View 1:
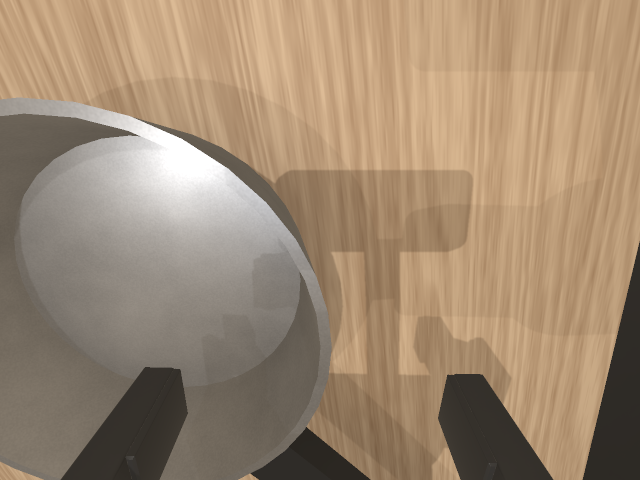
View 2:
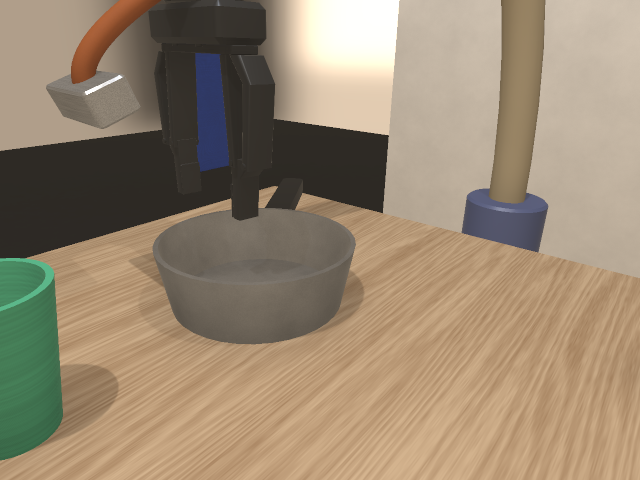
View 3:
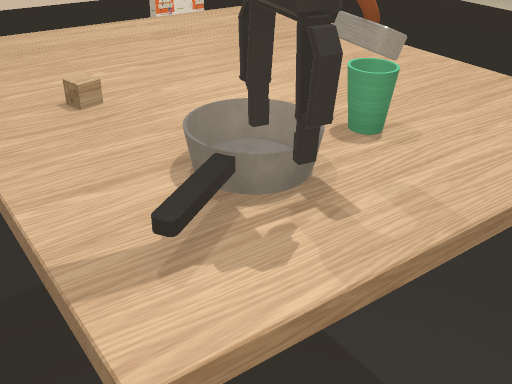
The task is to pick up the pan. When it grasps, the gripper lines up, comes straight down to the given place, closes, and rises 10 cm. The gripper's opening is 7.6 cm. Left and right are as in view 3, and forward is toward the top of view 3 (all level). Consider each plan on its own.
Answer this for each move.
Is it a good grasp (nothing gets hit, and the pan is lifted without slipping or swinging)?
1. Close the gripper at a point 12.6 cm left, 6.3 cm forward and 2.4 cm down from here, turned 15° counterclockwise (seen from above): No
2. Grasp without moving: No
